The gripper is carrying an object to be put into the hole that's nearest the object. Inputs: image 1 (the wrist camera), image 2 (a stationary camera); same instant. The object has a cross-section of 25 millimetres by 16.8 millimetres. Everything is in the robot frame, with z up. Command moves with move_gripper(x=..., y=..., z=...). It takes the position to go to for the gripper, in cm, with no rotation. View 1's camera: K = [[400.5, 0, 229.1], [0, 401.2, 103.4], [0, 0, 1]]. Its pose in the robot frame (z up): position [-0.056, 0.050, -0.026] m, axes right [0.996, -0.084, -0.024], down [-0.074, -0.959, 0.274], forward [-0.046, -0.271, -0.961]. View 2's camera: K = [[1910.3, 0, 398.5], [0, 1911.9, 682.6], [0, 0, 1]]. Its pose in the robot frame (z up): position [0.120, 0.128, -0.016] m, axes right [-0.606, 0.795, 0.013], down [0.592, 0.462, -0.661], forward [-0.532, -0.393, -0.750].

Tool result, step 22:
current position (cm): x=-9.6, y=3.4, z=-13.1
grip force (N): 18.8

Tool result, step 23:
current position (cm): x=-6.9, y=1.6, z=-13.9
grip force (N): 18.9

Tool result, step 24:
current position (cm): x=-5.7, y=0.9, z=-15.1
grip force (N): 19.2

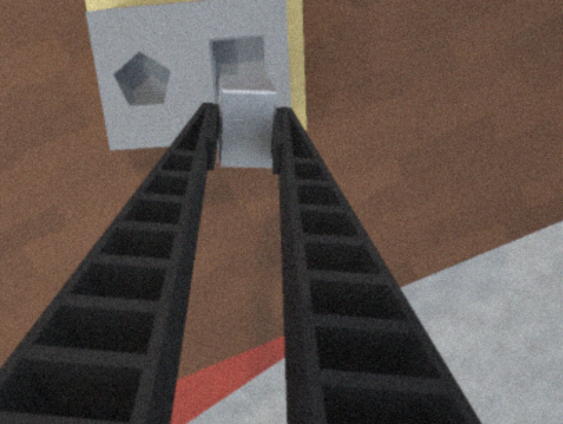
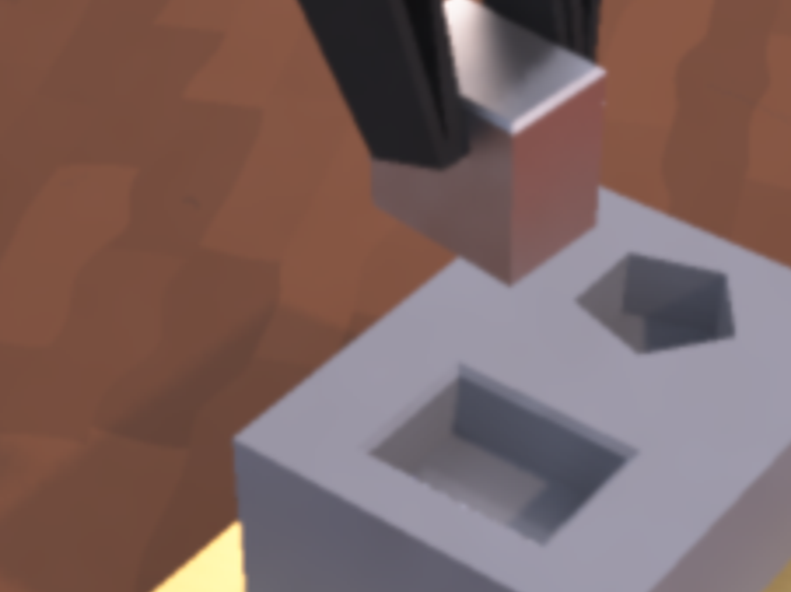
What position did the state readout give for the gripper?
x=-5.7, y=0.9, z=-15.1
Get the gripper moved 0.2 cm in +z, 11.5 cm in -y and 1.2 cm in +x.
move_gripper(x=-4.5, y=-10.6, z=-14.9)
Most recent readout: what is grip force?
19.2 N
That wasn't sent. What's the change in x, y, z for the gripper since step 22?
x=3.9, y=-2.5, z=-2.0
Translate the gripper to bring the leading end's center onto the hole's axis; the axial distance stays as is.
move_gripper(x=-5.7, y=1.4, z=-15.1)
